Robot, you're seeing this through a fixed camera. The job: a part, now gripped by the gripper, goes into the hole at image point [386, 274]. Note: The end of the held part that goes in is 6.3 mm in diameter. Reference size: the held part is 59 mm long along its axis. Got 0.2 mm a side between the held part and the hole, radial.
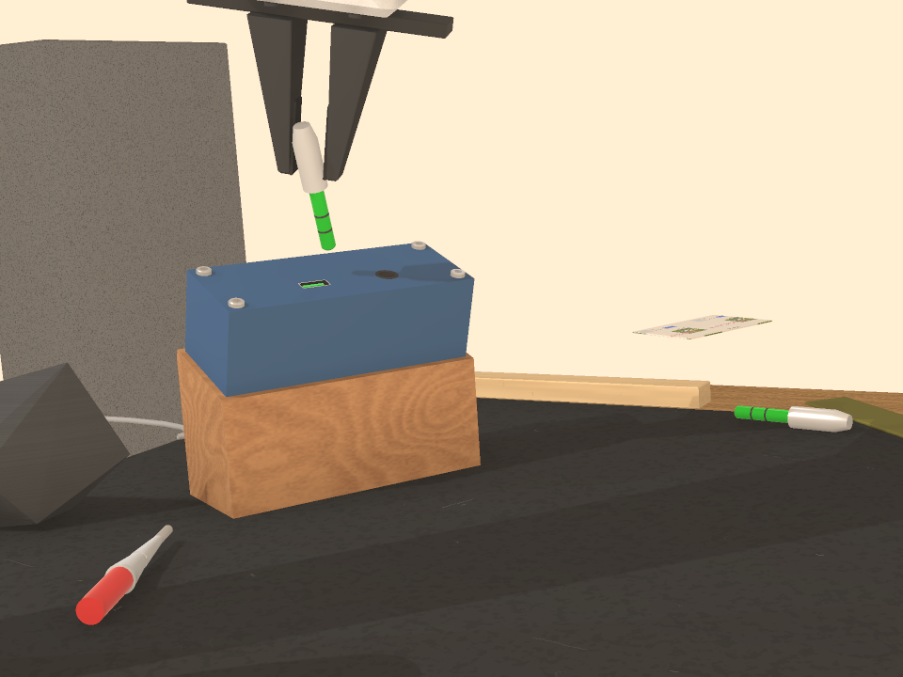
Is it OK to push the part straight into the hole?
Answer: No. Swing the part's rear end 14° to the right and 10° further from the camera, pivoting on its tip. Shift the part 25.9 mm to the right and 3.6 mm further from the camera. Then slide it straight in.
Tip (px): (329, 247)
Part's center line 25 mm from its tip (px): (317, 197)
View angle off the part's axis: 60°
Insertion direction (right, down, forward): [-0.10, 0.90, 0.42]
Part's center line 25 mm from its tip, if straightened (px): (332, 192)
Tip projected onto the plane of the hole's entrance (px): (327, 273)
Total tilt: 17°
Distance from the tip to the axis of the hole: 26.2 mm
